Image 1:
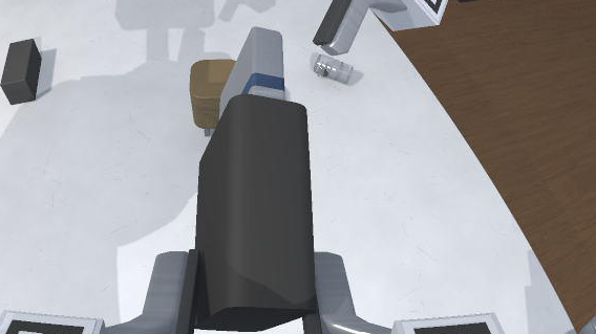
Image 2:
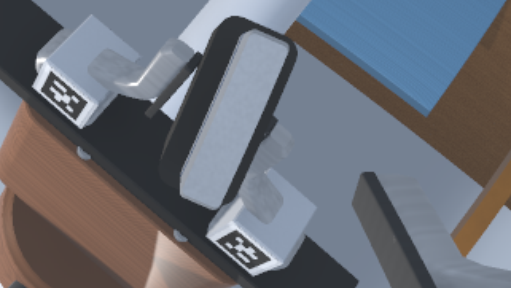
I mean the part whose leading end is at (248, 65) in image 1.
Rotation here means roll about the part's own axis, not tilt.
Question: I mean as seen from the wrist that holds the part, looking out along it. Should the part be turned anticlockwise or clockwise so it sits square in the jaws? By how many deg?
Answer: anticlockwise, 17°
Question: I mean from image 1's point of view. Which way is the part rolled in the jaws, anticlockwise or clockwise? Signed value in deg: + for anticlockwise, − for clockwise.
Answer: -17
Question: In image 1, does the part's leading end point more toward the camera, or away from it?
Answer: away
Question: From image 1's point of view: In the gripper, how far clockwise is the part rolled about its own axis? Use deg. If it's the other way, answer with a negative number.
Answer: 17
